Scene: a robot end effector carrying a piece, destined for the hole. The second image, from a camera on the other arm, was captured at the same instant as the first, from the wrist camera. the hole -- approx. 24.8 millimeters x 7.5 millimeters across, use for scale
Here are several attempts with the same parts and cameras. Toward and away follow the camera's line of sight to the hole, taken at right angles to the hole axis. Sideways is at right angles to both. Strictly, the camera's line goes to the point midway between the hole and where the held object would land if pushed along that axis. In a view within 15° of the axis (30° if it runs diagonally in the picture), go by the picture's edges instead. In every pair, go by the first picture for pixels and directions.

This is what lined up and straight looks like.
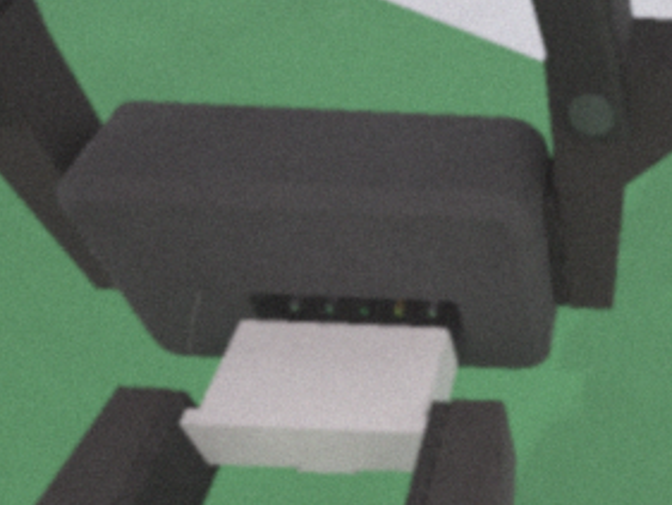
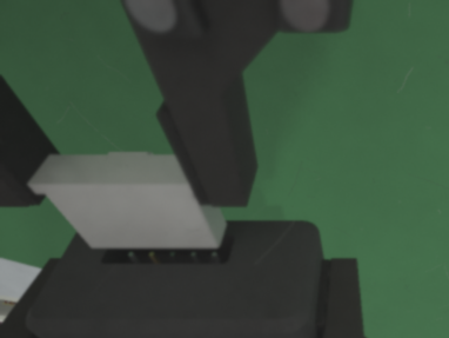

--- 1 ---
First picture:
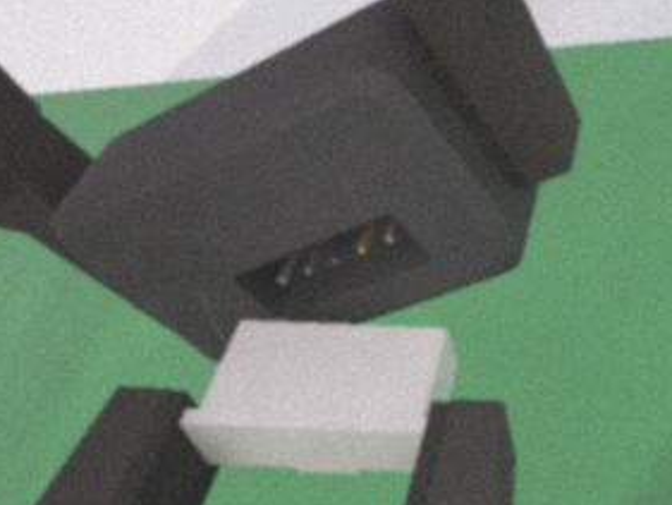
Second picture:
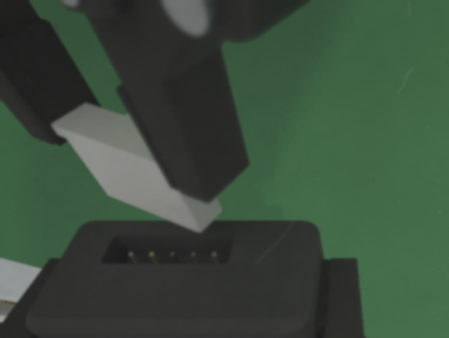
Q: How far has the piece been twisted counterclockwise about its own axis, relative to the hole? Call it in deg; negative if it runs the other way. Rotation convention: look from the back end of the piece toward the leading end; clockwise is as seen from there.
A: -26
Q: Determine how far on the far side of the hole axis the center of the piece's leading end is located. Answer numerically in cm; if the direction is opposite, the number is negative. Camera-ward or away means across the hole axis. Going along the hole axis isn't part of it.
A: 0.33
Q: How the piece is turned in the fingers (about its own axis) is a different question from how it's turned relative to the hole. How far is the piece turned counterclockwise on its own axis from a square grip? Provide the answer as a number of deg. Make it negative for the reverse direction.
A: 0
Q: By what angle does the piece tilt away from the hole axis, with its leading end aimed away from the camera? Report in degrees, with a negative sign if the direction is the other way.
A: 1
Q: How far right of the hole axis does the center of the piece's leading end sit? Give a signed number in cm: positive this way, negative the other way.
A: 0.51
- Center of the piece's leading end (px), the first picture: x=352, y=343
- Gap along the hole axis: 0.66 cm

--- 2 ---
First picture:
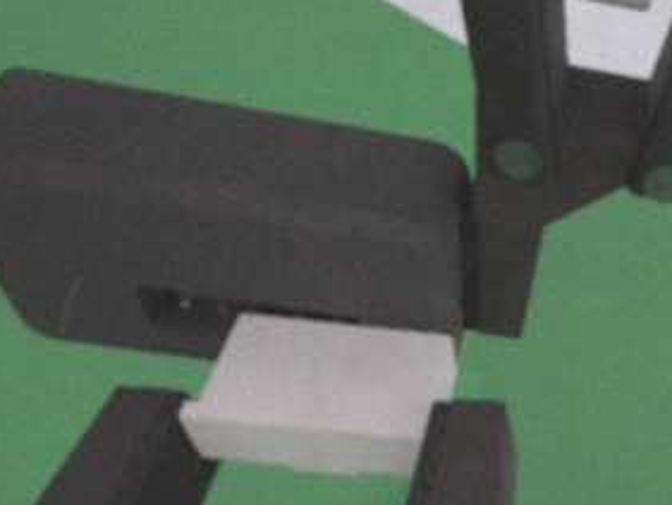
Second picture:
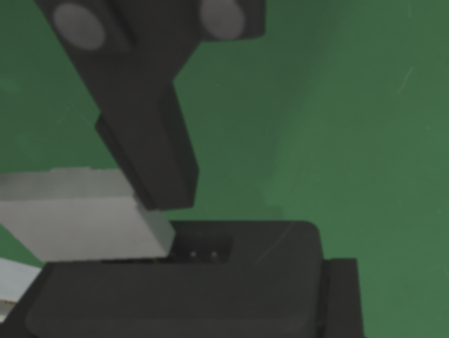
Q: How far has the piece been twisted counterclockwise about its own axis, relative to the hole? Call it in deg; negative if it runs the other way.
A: 3
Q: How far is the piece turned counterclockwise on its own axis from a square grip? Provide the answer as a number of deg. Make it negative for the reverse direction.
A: -6
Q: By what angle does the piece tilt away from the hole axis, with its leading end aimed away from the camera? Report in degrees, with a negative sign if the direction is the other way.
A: 0
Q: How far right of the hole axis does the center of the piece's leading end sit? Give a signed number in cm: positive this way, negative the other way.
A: 1.03
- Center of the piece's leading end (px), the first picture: x=352, y=343
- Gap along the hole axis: 0.08 cm

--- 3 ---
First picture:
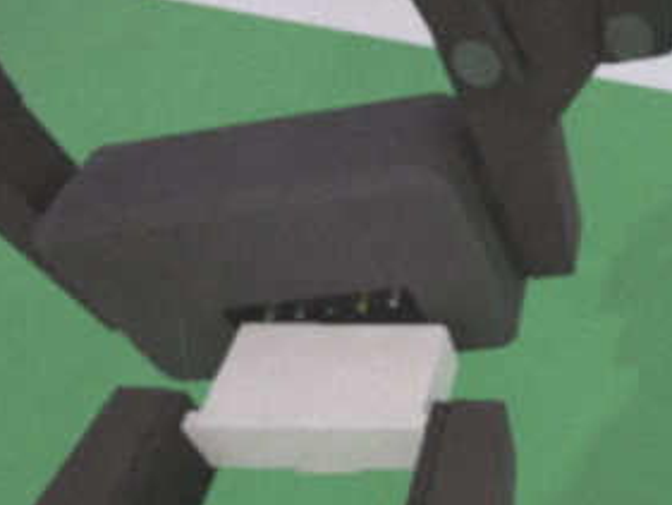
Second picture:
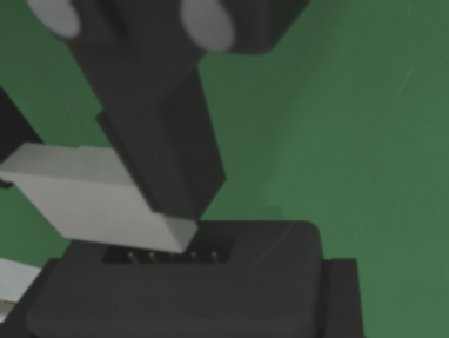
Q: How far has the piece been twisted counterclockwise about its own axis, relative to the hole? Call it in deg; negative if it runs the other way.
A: -9
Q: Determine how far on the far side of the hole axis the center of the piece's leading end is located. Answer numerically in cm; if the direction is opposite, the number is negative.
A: -0.34
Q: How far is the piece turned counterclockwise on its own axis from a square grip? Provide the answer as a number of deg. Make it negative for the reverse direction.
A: 3
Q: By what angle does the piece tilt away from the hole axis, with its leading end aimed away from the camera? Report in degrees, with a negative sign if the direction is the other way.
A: 0
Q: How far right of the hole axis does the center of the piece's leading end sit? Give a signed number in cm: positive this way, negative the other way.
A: 0.36
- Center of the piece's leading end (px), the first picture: x=352, y=343
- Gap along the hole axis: 0.50 cm

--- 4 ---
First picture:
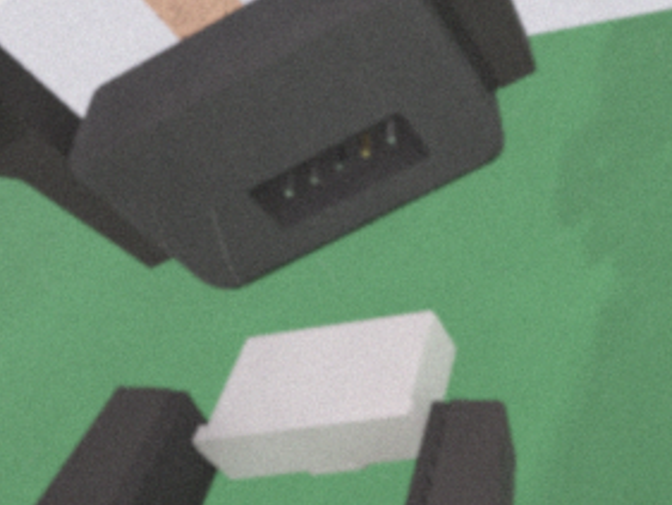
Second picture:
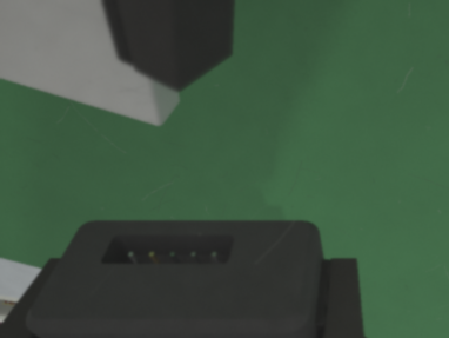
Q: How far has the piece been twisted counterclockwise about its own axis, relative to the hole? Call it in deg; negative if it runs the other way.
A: -9
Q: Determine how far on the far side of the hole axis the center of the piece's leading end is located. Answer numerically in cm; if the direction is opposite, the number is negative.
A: 0.25
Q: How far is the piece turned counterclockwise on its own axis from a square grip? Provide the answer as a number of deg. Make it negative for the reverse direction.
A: 14
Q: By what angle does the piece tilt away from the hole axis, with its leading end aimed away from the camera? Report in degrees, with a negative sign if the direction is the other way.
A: -6
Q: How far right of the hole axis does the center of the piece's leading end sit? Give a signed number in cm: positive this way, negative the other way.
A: 0.19
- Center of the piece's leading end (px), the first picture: x=352, y=343
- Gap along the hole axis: 3.12 cm
